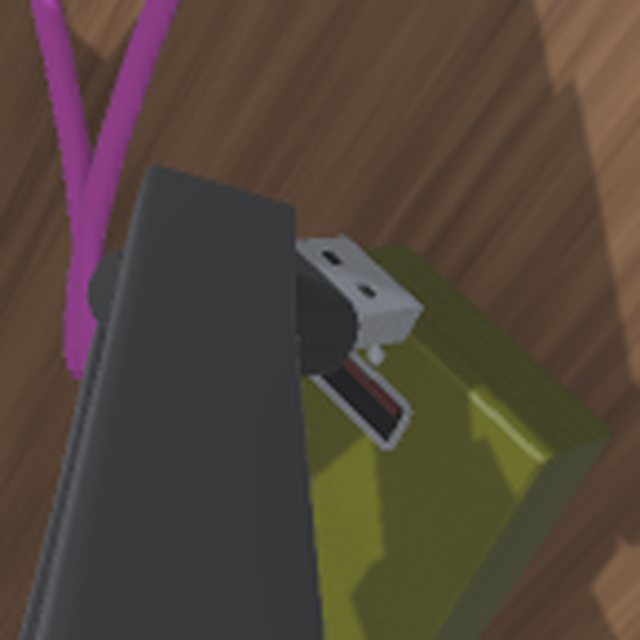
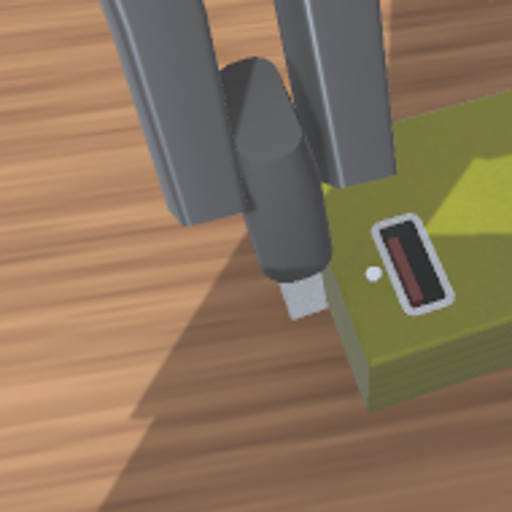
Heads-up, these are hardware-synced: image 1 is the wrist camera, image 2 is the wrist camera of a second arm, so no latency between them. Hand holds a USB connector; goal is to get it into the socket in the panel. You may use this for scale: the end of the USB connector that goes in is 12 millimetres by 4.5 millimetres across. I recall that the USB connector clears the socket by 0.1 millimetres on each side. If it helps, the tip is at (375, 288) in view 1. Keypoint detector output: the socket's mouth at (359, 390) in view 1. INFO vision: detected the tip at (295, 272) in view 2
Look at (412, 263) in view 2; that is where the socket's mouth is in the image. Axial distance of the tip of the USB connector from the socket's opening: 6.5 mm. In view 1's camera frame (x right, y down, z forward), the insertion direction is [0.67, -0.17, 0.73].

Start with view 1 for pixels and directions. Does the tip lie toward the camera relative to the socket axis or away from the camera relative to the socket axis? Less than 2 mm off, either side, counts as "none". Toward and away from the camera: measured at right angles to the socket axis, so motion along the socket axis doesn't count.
toward
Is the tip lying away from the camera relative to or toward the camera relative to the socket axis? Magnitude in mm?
11.7 mm toward
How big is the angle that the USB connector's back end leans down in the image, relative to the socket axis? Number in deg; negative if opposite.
-3
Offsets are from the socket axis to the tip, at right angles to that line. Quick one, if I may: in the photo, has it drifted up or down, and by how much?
Up, 10.0 mm
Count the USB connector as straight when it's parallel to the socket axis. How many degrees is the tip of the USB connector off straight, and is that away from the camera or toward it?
4°, away from the camera
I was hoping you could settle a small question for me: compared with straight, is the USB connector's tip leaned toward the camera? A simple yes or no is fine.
No
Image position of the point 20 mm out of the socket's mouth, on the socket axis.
(228, 429)
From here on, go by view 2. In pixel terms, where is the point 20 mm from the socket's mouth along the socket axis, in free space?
(419, 171)
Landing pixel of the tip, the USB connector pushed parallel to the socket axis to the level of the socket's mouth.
(296, 299)
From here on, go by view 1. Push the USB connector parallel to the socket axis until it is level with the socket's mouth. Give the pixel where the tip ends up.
(415, 279)
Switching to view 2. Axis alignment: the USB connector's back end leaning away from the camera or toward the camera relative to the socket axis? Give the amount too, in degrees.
2 degrees toward
